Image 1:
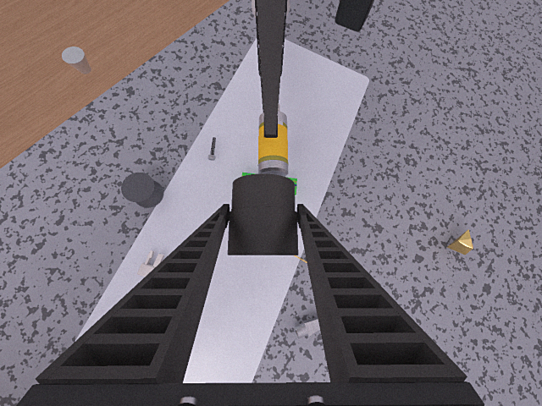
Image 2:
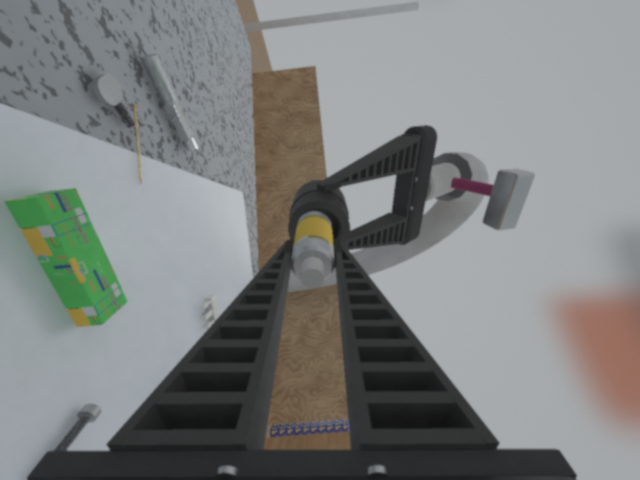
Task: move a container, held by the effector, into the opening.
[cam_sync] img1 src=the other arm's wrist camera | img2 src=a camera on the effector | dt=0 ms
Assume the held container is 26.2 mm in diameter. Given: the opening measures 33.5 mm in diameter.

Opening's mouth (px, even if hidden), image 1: (263, 184)
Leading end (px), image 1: (273, 175)
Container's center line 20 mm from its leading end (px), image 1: (273, 154)
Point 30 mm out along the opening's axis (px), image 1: (263, 151)
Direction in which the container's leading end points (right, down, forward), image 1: [0.00, 0.97, -0.24]
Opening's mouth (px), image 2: (319, 230)
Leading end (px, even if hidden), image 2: (314, 226)
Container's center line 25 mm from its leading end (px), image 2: (313, 241)
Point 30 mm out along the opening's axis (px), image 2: (319, 248)
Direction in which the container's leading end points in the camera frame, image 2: [0.00, -0.46, 0.89]
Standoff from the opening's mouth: 10 mm
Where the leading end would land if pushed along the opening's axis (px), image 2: (314, 221)
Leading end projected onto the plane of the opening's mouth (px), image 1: (273, 186)
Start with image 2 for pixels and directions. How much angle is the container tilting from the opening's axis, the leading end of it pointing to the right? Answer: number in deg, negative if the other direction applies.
0.0
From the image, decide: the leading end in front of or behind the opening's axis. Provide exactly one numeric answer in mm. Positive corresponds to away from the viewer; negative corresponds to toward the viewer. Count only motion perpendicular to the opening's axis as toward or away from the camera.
-8
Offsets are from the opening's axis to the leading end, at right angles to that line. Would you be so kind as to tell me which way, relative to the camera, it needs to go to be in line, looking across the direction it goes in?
Away from the camera
